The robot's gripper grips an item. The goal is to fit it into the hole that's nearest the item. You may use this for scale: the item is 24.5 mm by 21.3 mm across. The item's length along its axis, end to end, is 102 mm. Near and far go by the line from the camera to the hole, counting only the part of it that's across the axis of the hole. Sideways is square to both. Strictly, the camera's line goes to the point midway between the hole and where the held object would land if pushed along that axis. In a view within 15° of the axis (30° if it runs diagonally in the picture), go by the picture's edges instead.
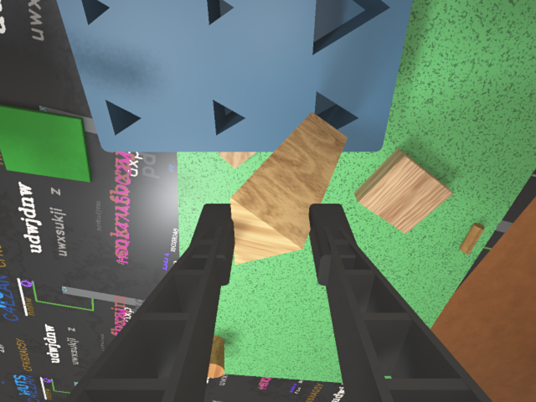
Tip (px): (322,134)
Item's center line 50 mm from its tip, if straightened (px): (340,173)
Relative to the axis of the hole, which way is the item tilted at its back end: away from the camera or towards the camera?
Towards
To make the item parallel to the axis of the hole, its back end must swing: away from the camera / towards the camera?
Away
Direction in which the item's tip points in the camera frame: [0.34, -0.48, 0.81]
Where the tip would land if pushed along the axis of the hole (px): (319,129)
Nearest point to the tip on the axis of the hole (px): (332,123)
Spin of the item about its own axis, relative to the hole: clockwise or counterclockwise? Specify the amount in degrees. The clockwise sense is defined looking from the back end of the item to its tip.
0.0°
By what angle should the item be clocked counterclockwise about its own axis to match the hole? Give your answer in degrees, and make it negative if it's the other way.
0.0
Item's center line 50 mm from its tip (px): (300,169)
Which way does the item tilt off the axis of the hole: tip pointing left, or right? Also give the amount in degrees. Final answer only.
Right, 16.2°
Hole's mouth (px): (329,118)
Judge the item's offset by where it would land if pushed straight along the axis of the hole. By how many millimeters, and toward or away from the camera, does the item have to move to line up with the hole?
3.0 mm toward the camera.
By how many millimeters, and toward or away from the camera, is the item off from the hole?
3.0 mm away from the camera.
